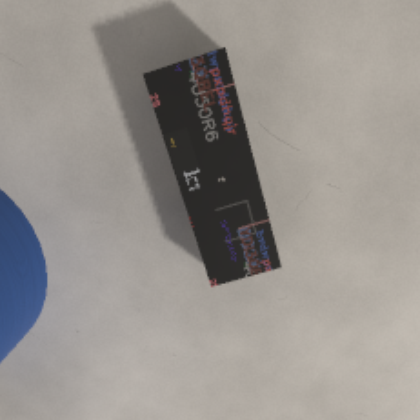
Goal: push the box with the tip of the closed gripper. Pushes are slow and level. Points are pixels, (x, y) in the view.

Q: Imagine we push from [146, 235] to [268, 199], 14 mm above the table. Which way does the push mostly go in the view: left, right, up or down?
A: right

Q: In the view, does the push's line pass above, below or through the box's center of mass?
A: Below it

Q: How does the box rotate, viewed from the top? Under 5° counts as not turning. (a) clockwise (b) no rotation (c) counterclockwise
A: c
